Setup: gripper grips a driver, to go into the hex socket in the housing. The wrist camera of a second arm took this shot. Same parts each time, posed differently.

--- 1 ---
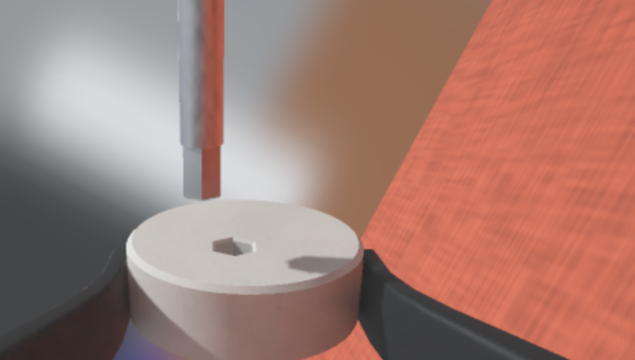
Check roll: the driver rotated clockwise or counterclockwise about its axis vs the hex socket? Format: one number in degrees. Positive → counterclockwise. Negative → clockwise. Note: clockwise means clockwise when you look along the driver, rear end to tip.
0
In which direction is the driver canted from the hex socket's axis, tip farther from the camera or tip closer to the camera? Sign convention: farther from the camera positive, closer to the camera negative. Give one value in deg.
0

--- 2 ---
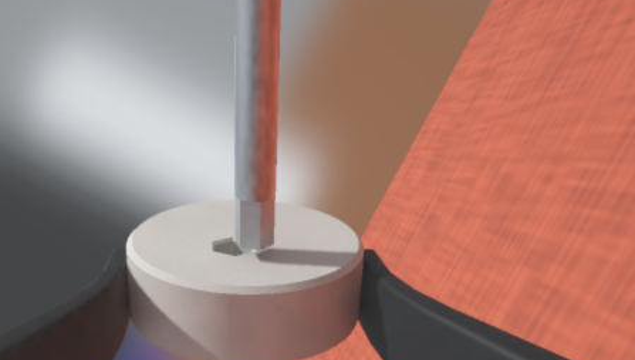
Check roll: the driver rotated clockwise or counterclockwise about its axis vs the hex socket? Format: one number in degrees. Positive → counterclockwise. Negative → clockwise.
12
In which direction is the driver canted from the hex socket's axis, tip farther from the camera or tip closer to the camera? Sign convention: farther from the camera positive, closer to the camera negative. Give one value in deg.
0

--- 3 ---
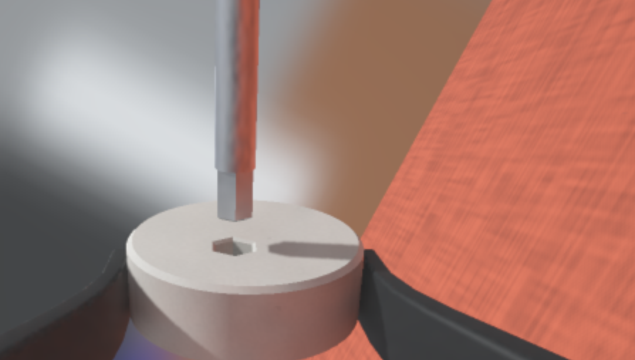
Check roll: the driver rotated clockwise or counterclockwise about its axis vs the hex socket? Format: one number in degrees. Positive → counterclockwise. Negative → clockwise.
0
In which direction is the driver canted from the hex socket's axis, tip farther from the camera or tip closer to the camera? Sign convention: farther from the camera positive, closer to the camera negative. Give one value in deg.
0

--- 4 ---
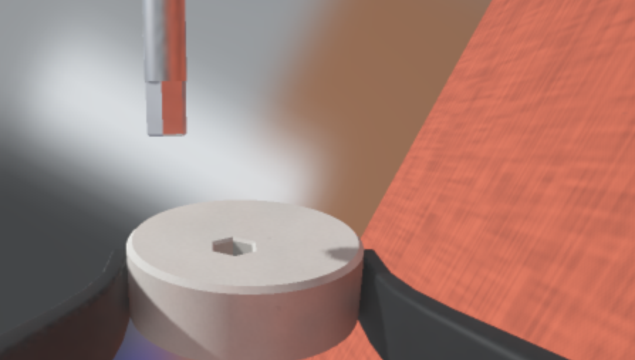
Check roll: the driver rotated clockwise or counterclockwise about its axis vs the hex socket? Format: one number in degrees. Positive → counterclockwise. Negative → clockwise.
-9
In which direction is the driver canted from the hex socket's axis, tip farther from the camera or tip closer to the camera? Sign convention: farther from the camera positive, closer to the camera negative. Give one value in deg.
-13
